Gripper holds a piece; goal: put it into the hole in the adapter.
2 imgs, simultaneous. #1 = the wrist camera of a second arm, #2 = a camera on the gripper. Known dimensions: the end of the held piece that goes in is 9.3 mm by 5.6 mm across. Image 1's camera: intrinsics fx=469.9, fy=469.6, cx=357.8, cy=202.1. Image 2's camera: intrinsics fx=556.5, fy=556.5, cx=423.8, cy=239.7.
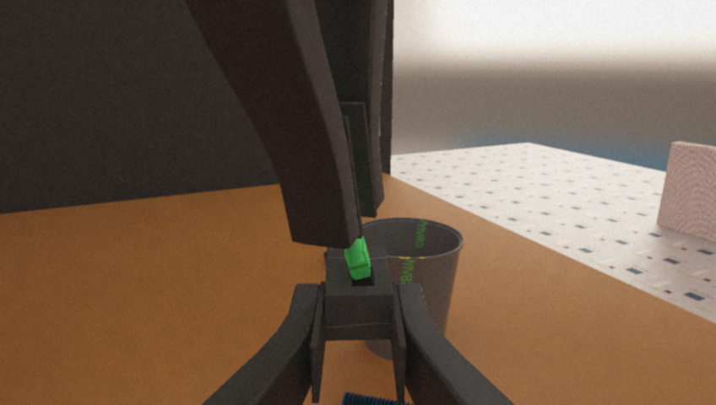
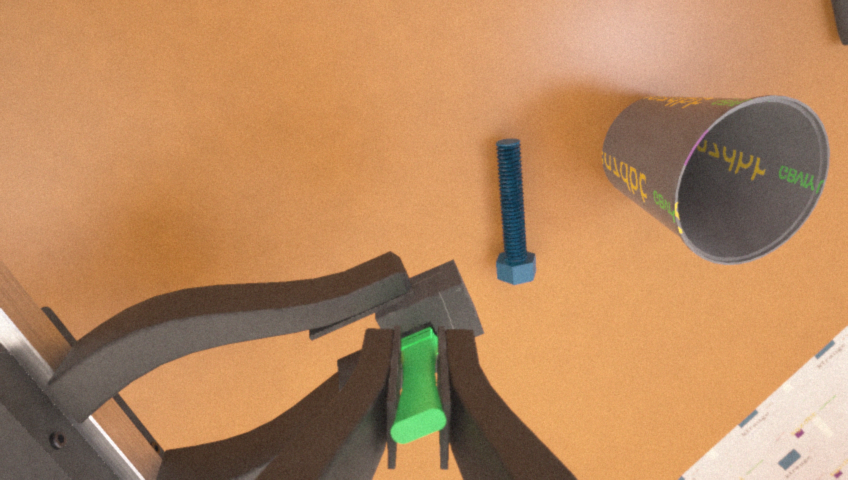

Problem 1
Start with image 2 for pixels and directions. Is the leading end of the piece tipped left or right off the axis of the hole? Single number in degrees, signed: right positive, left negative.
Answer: 3
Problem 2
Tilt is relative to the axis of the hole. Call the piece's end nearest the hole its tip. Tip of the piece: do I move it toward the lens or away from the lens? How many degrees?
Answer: Toward the lens, 15°
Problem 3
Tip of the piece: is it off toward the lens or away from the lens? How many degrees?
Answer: Away from the lens, 15°
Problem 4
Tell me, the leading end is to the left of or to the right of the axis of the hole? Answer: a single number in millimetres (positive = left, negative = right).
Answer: 0
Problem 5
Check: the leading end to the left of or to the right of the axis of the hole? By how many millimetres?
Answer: 0 mm
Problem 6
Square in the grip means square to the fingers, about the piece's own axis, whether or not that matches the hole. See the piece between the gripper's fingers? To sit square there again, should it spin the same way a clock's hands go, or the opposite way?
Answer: It should spin the same way as a clock's hands, by 24°.
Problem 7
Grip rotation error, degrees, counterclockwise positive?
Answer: +24°
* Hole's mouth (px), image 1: x=362, y=276
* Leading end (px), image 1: x=362, y=271
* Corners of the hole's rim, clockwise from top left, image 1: x=351, y=267, x=372, y=266, x=374, y=285, x=352, y=285
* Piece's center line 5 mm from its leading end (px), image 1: x=357, y=257
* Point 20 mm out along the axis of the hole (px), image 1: x=363, y=215
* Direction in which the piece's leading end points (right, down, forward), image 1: [0.26, 0.88, 0.39]
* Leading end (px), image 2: x=419, y=339
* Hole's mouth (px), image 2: x=419, y=336
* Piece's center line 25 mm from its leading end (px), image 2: x=419, y=373
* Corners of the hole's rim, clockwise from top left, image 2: x=399, y=334, x=430, y=321, x=438, y=338, x=407, y=350
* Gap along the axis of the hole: 2 mm
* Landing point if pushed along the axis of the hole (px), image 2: x=418, y=336
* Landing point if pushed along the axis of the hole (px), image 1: x=362, y=276
